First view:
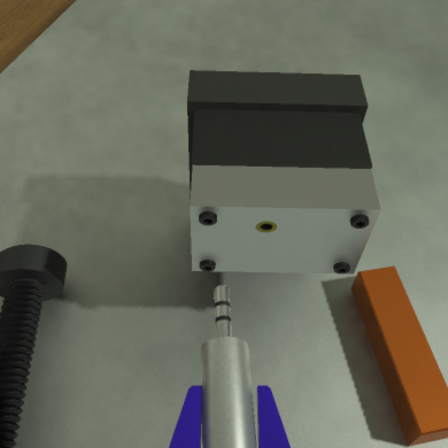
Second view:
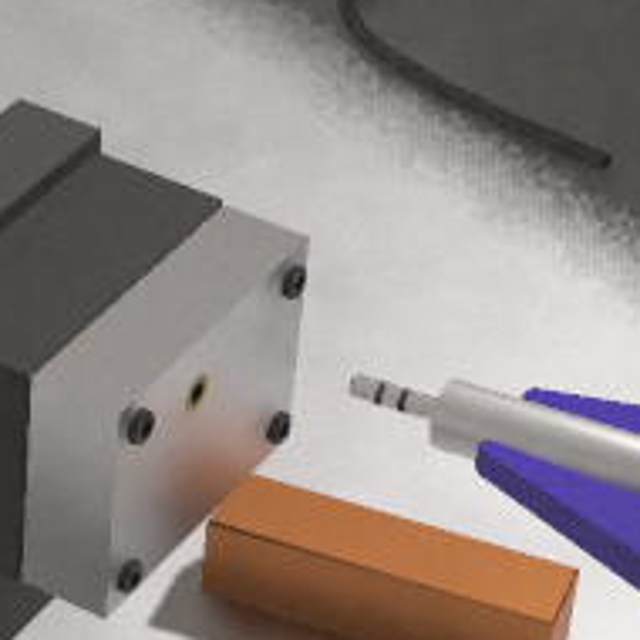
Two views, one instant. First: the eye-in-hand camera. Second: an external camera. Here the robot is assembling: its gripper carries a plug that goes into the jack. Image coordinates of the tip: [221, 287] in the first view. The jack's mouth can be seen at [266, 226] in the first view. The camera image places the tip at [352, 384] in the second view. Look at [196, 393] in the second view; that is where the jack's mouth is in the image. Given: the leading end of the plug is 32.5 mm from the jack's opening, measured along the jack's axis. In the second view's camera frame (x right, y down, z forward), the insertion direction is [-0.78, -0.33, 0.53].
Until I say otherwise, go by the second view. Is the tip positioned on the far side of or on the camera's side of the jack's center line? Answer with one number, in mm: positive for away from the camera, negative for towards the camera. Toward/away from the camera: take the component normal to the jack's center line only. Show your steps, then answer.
The second view: tip at [352, 384], jack at [196, 393]
The first view: tip at [221, 287], jack at [266, 226]
Let g be the gap along the axis, d the offset away from the second view's camera, and s the offset downward in the second view
s ≈ -10.2 mm
In the second view it looks 20.0 mm out along the axis: 0.93 g + 0.37 d = 20.0
In the first view it looks -11.5 mm across the axis (right is positive): 0.69 d - 0.73 s = -11.5
Solving: g = 32.4 mm, d = -27.5 mm
Final answer: -27.5

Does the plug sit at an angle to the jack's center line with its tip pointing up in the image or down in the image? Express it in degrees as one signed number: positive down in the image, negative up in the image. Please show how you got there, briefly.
Tip at [352, 384]
30 mm back along its center line: [551, 446]
If it were straight, that would be at [545, 462]
The difference has a component of 16.8 px up in the image
At about 7.17 px/mm, that's 16.8 / 7.17 = 2.3 mm
Its rear end leans asin(2.3 / 30) = 4° that way, so its tip points down in the image
Final answer: 4

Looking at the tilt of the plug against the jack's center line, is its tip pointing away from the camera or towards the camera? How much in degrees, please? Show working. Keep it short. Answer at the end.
If it were straight, the plug would be seen about 71° from end-on
It's seen about 71° from end-on
Its rear end leans 71 - 71 = 0°
Final answer: 0°
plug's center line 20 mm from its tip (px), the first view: [226, 376]
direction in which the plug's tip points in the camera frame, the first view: [-0.06, -0.67, 0.74]
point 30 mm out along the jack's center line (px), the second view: [368, 465]
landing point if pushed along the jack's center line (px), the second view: [158, 305]
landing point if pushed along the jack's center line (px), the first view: [222, 177]

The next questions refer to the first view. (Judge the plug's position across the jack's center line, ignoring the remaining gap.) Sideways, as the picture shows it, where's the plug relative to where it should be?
Too far left

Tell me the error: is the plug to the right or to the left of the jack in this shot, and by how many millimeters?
To the left, 12.6 millimeters
